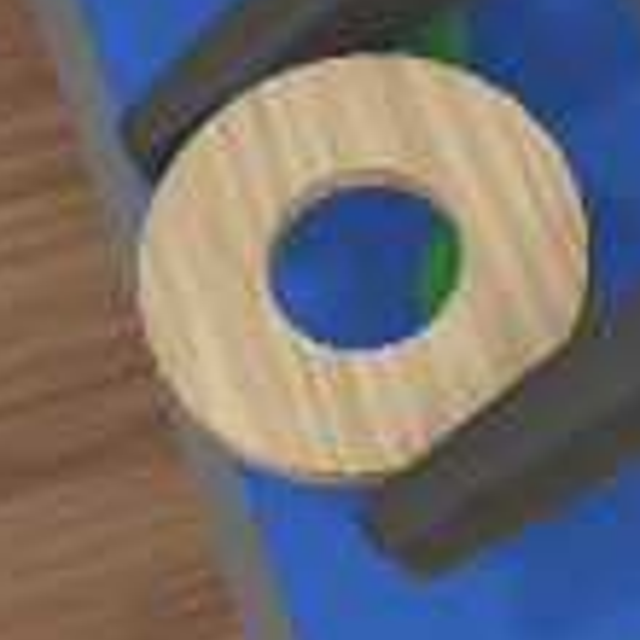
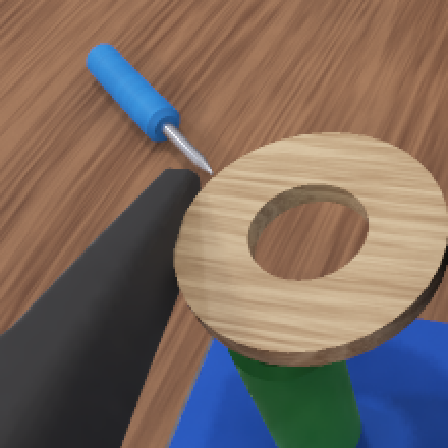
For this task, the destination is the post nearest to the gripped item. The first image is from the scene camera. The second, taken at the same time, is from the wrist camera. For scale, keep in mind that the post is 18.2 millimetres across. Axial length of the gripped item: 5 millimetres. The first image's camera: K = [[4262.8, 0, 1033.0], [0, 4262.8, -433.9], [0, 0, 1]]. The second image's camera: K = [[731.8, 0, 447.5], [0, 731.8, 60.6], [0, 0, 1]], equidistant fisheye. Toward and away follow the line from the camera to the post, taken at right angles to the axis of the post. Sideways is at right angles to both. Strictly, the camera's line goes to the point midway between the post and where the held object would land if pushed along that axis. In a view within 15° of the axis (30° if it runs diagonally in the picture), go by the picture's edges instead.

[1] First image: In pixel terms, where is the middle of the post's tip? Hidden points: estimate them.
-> (504, 268)
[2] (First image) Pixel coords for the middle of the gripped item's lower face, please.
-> (367, 275)
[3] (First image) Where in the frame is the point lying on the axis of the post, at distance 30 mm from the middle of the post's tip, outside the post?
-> (477, 132)
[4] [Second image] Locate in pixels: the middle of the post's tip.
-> (278, 326)
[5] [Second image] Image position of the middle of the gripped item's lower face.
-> (313, 247)
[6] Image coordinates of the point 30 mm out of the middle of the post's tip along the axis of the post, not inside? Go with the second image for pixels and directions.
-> (237, 203)
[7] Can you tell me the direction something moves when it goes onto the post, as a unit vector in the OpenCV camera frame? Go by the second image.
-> [0.01, 0.78, 0.62]
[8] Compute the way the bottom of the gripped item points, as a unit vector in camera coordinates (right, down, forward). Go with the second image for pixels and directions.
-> [0.07, 0.78, 0.62]
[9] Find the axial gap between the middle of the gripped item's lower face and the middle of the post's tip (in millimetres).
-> 4
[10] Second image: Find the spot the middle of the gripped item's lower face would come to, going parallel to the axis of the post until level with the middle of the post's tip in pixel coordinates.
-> (317, 263)
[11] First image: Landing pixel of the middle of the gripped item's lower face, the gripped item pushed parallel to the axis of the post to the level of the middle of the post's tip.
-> (372, 294)
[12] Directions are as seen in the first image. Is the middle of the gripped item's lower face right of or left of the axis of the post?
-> Left
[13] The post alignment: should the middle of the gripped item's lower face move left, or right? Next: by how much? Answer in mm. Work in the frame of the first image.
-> 14 mm right
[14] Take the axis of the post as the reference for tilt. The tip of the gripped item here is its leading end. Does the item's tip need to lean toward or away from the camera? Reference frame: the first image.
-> It needs to lean toward the camera.
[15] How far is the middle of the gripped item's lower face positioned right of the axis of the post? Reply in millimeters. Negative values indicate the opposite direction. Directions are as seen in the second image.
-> 9
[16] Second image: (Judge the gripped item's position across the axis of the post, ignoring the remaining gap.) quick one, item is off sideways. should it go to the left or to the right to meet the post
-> to the left
